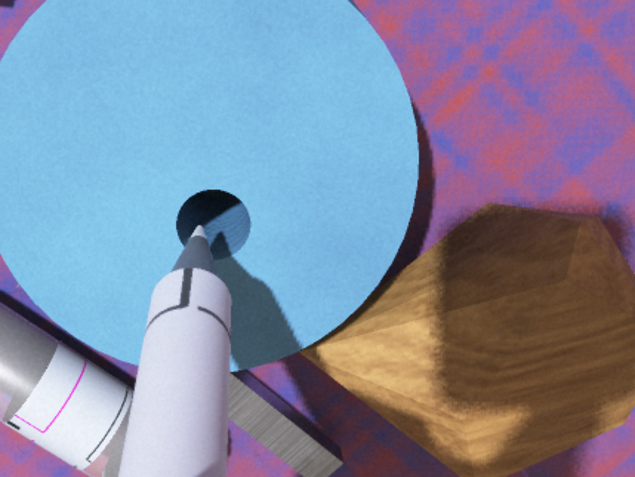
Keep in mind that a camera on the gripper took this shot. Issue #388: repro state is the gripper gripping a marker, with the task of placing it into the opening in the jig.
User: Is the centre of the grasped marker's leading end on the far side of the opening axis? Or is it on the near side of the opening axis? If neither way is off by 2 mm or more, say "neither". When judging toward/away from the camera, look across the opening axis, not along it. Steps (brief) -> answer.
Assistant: Leading end at (199, 228), opening at (213, 225)
Gap along the axis ≈ 0.2 mm
Pushed straight in, it lands at (199, 228)
Its miss has a component of 3.5 px to the far side
Scale that way ≈ 4.73 px/mm
Offset = 3.5 / 4.73 = 0.7 mm
Final answer: neither
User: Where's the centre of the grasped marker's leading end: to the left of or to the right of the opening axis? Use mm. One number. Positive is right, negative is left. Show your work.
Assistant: Leading end at (199, 228), opening at (213, 225)
Gap along the axis ≈ 0.2 mm
Pushed straight in, it lands at (199, 228)
Its miss has a component of 13.5 px left
Scale that way ≈ 4.99 px/mm
Offset = 13.5 / 4.99 = 2.7 mm
Final answer: -2.7
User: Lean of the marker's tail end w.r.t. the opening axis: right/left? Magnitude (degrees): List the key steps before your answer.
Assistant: Leading end at (199, 228)
50 mm back along its center line: (186, 355)
If it were straight, that would be at (192, 342)
The difference has a component of 6.0 px left
At about 6.37 px/mm, that's 6.0 / 6.37 = 0.9 mm
Its tail end leans asin(0.9 / 50) = 1° that way, so its leading end points right
Final answer: Left, 1°
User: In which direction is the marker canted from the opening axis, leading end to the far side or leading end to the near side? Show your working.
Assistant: Leading end at (199, 228)
50 mm back along its center line: (186, 355)
If it were straight, that would be at (192, 342)
The difference has a component of 13.1 px to the far side
At about 5.66 px/mm, that's 13.1 / 5.66 = 2.3 mm
Its tail end leans asin(2.3 / 50) = 3° that way, so its leading end points to the near side
Final answer: Near side
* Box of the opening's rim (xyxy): [176, 189, 250, 260]
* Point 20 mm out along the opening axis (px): (212, 264)
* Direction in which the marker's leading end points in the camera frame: [0.05, -0.53, 0.84]
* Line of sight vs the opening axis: 20°
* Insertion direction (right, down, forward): [0.03, -0.49, 0.87]
